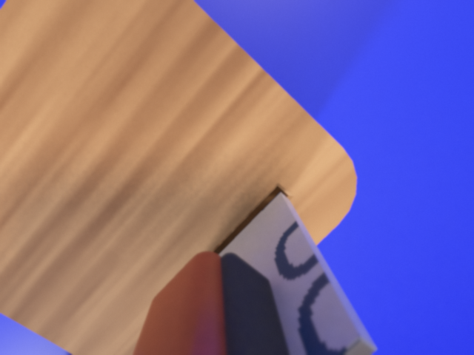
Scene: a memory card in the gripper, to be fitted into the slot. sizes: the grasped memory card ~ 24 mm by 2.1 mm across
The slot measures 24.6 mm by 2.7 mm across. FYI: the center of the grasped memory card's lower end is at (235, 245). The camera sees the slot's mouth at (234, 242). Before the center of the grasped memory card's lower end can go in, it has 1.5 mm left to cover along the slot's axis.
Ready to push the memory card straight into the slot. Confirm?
Yes. It's lined up and straight, so slide it straight in.
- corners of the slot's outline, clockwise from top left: (278, 186), (289, 196), (193, 292), (182, 284)
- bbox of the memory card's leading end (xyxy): [184, 191, 289, 295]
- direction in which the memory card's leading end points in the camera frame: [-0.08, -0.31, 0.95]
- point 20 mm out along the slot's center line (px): (246, 322)
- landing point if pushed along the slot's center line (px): (234, 241)
